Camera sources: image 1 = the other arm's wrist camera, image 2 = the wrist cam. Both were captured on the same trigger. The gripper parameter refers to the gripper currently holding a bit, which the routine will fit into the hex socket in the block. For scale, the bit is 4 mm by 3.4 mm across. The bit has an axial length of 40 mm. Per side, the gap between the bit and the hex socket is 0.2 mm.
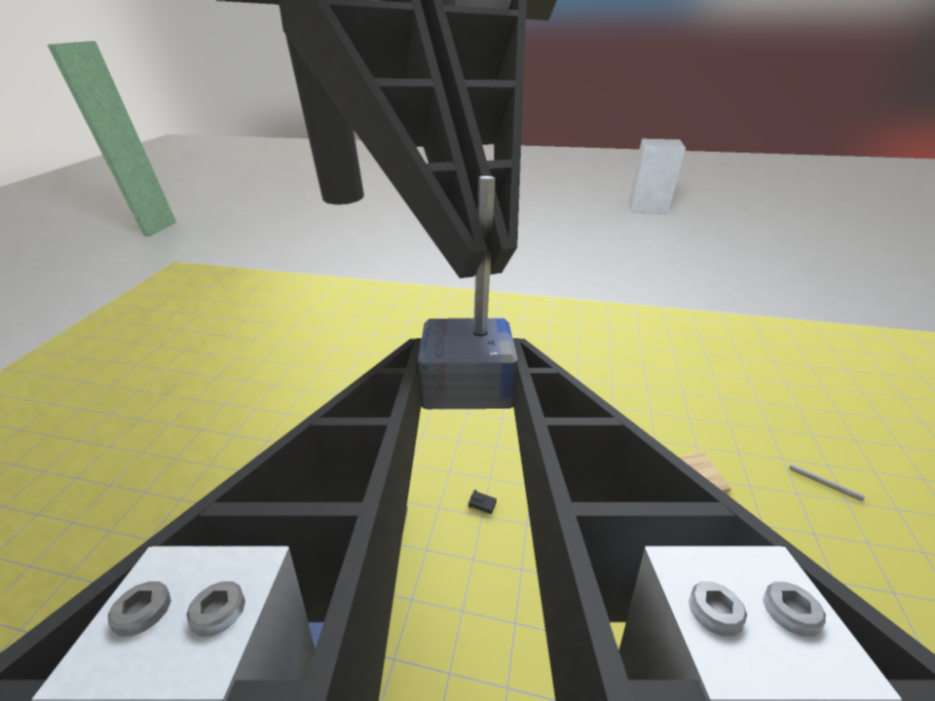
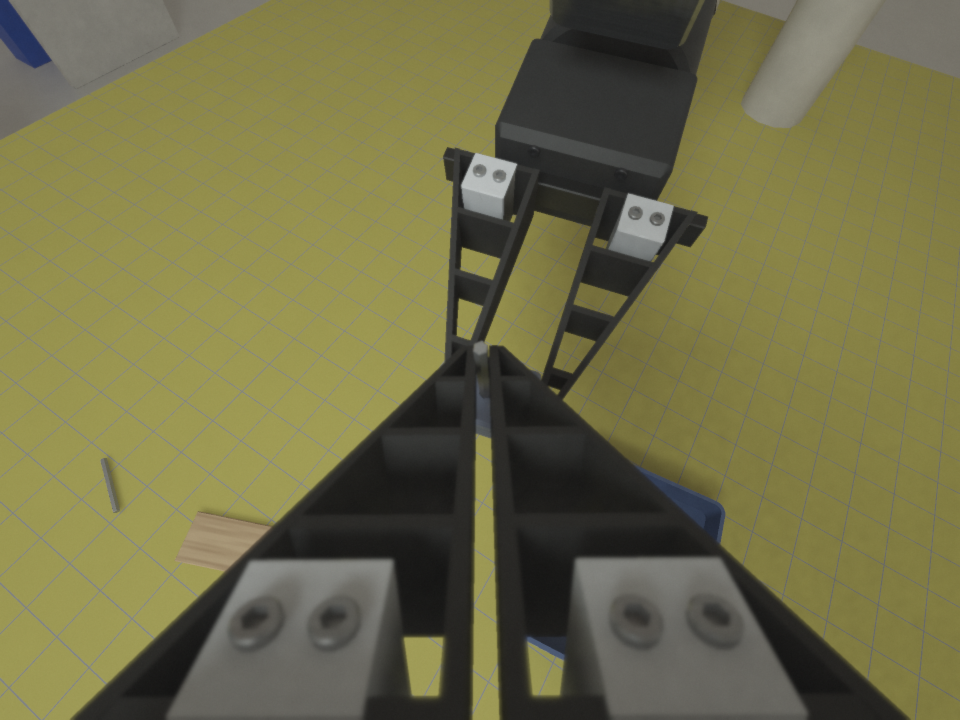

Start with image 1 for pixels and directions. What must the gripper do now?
Roll the bit 11 deg clockwise, as seen from its back end. Then guide it straight in.
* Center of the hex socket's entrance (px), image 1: (480, 332)
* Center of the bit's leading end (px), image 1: (480, 331)
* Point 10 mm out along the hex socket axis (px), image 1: (480, 299)
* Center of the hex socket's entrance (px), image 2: (485, 392)
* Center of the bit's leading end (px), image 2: (485, 392)
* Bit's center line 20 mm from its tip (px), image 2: (483, 373)
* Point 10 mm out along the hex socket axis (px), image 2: (485, 382)
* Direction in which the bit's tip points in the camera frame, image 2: [0.04, 0.35, 0.94]
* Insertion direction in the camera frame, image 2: [0.01, 0.37, 0.93]
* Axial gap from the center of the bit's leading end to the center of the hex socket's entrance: 0 mm
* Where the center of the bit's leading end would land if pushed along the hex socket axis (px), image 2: (485, 393)
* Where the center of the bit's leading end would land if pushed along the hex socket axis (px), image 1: (480, 332)
